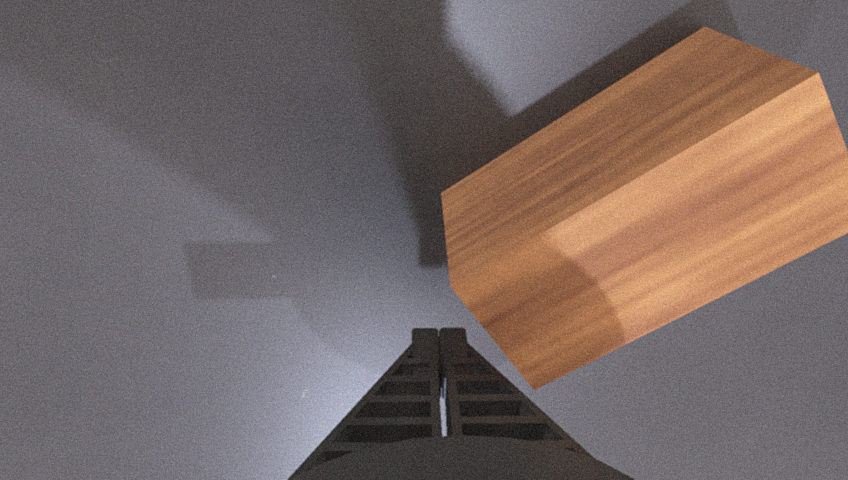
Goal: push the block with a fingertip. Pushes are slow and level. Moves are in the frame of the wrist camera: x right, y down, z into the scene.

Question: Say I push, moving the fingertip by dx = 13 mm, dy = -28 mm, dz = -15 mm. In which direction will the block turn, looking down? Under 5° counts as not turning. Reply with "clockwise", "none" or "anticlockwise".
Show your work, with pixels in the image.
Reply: The push goes from [438, 338] to [496, 231].
In the image, it goes mostly up.
The center of mass is at [621, 204]. Projected to the push's height, it's at [611, 190].
The push's line passes left of the center of mass.
Pushing up, left of the center of mass, turns it clockwise.
Answer: clockwise

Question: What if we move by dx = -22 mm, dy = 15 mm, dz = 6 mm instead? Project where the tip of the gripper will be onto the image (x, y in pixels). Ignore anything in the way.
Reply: [355, 390]

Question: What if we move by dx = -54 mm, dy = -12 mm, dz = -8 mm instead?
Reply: [221, 294]

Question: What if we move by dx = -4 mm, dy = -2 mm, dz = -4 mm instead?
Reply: [423, 332]
